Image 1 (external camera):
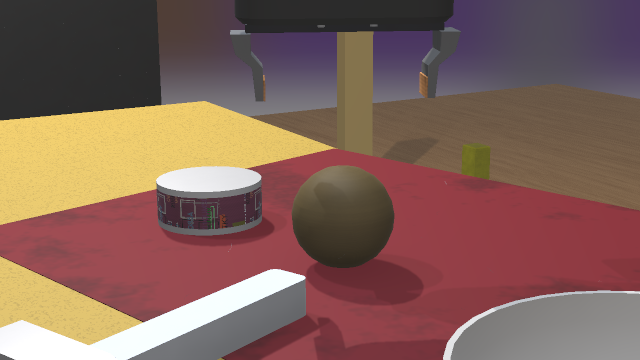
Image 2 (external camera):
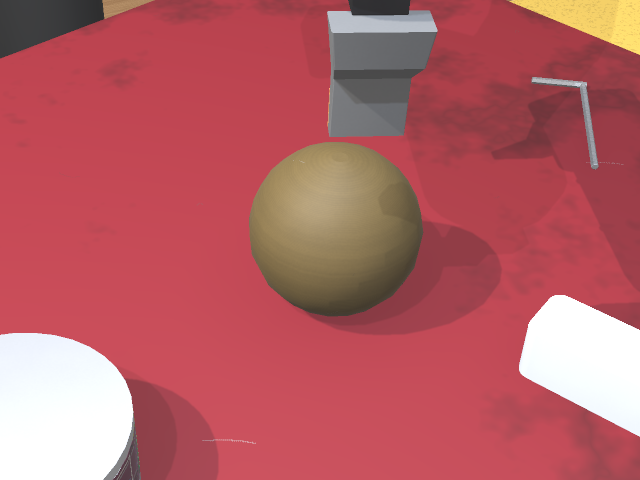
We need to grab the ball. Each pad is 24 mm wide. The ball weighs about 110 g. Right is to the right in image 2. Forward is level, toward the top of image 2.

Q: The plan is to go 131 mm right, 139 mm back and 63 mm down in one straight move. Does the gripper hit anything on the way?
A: No
